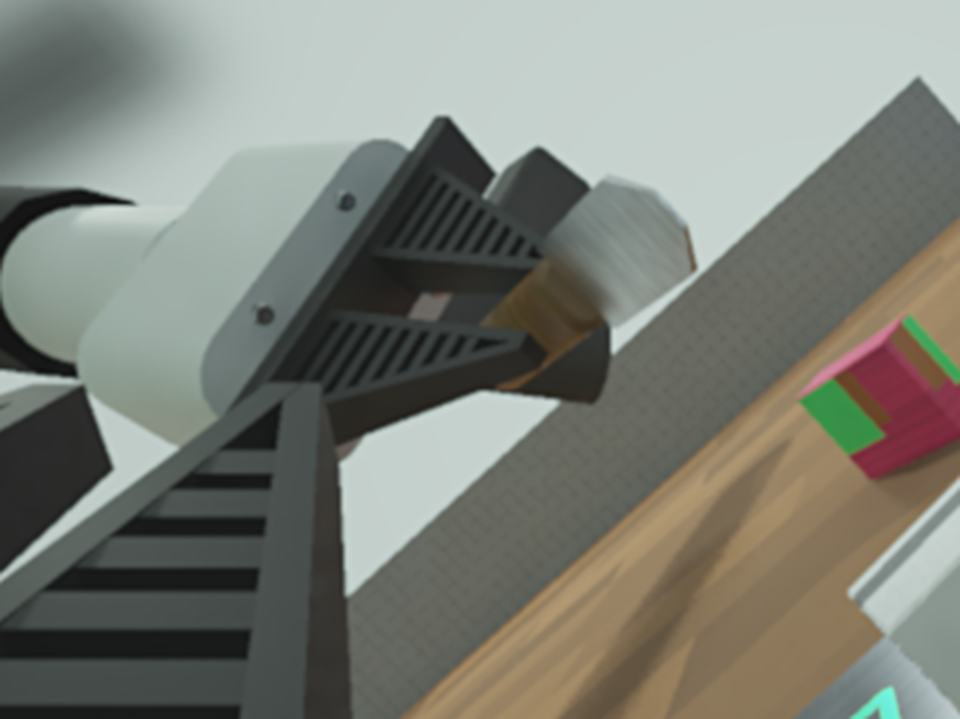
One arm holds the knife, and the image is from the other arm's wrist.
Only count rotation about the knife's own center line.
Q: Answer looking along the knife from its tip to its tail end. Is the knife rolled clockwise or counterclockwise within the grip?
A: clockwise

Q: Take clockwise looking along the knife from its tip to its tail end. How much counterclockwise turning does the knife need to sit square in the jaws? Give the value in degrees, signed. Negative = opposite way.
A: +16

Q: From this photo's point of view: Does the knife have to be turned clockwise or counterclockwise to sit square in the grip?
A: counterclockwise

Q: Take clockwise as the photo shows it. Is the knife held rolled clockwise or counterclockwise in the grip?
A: clockwise
